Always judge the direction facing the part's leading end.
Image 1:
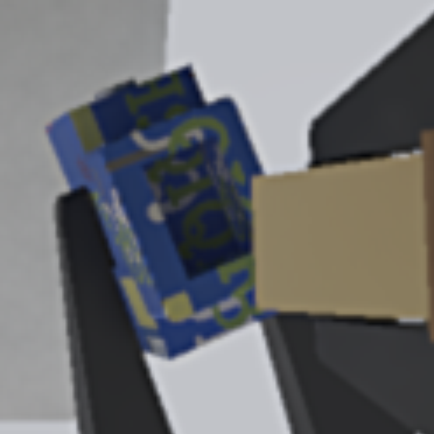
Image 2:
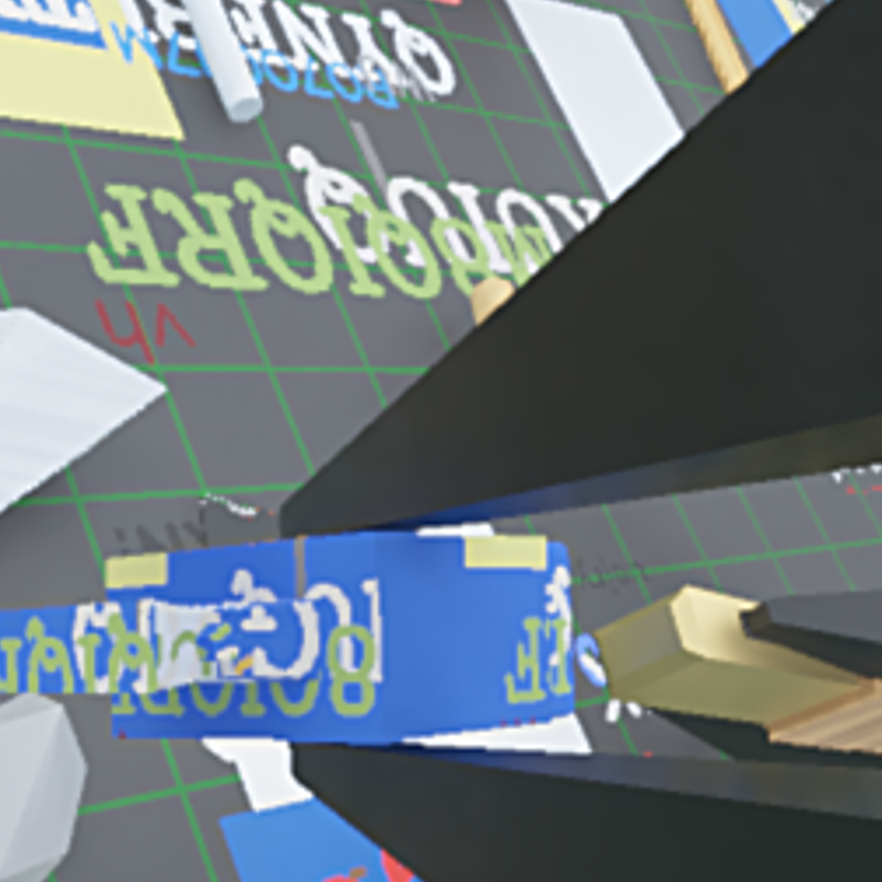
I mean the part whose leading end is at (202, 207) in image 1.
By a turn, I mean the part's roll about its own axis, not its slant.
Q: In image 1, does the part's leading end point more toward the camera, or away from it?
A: toward
